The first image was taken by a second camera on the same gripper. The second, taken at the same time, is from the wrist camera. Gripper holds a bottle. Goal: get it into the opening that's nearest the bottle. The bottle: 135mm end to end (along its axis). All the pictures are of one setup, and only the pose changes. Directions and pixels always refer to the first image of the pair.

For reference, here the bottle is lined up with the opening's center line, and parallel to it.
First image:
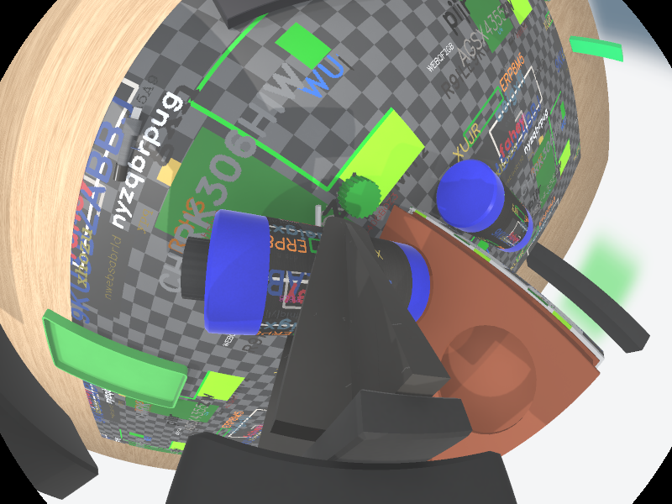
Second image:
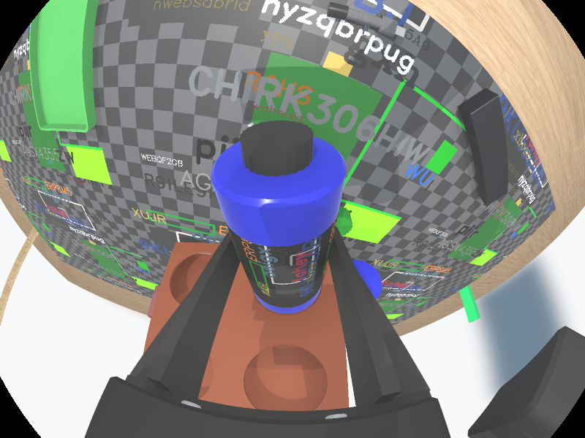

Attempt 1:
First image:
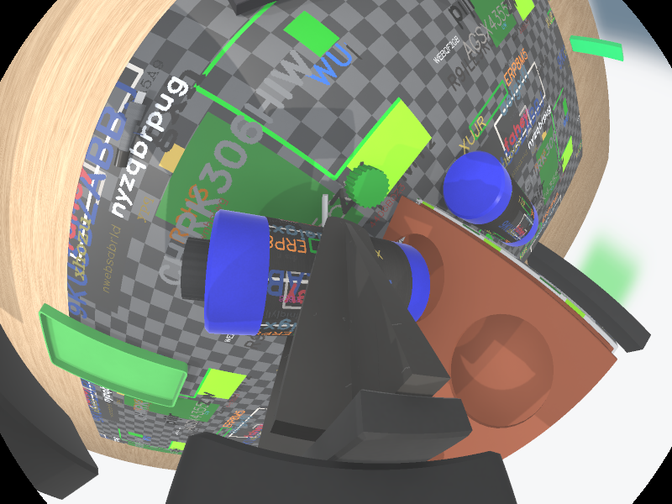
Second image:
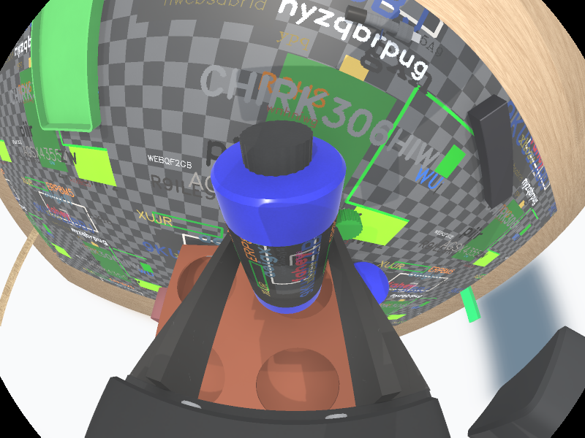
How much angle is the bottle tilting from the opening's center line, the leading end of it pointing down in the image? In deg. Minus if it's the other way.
-0.1

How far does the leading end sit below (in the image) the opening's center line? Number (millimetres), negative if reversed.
6.4

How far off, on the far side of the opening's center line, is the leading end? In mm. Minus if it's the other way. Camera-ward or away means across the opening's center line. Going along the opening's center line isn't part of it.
7.1

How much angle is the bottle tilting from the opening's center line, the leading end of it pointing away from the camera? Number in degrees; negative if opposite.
-0.1
